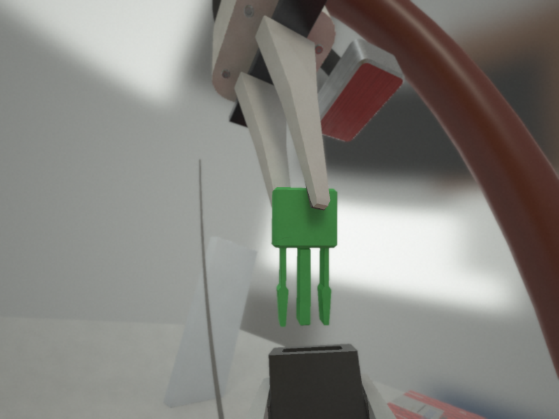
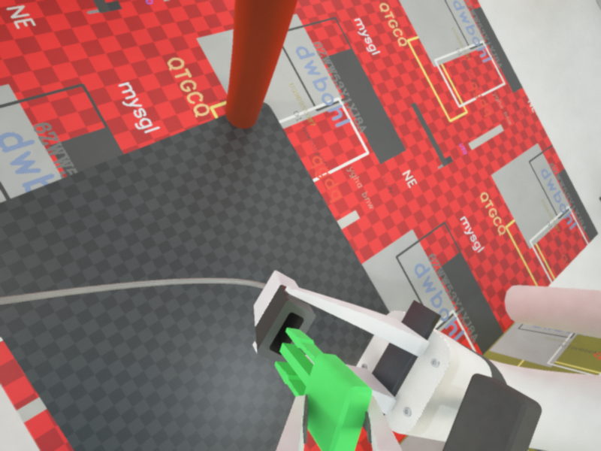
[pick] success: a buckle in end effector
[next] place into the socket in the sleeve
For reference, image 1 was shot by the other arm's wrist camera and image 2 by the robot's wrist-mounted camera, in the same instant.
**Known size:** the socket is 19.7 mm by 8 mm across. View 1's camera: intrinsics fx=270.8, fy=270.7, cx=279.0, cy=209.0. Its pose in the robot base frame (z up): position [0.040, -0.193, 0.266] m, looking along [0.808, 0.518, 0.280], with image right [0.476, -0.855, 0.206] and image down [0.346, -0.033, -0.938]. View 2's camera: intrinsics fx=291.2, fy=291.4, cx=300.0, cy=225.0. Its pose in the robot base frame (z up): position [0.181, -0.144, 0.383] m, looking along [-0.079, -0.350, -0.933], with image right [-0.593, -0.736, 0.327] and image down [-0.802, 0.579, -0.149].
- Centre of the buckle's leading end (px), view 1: [303, 322]
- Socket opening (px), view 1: [312, 349]
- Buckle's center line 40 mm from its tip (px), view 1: [304, 206]
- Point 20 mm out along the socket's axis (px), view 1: [306, 286]
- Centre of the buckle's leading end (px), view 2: [287, 347]
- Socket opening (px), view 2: [286, 333]
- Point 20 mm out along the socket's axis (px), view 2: [293, 356]
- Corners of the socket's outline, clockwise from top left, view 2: [290, 311], [305, 318], [283, 356], [268, 349]
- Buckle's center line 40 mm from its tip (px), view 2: [340, 412]
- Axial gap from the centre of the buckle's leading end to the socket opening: 0.0083 m
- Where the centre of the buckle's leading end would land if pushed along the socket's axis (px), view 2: [285, 338]
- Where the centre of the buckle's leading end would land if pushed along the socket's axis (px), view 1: [305, 349]
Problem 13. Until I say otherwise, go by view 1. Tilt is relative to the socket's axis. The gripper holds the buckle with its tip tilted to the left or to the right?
The tip is tilted to the left.
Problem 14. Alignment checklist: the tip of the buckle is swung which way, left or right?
left
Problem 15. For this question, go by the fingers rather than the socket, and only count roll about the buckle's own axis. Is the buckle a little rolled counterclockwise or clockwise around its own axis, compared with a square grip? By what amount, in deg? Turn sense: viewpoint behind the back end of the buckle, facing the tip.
Clockwise, 26 deg
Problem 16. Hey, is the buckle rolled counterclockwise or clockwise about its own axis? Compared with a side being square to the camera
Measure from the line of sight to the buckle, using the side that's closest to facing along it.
Counterclockwise
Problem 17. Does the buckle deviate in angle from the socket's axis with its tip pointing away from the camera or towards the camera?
Away
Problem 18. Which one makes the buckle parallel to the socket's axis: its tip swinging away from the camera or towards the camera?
Towards
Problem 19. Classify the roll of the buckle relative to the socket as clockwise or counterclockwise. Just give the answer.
Counterclockwise
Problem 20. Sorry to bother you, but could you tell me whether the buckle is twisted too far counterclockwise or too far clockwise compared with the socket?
Counterclockwise
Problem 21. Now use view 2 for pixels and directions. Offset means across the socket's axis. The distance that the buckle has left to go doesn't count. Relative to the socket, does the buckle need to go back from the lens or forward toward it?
Forward toward the lens, 1.8 mm.
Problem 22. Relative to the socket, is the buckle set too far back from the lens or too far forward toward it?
Too far back from the lens, 1.8 mm.
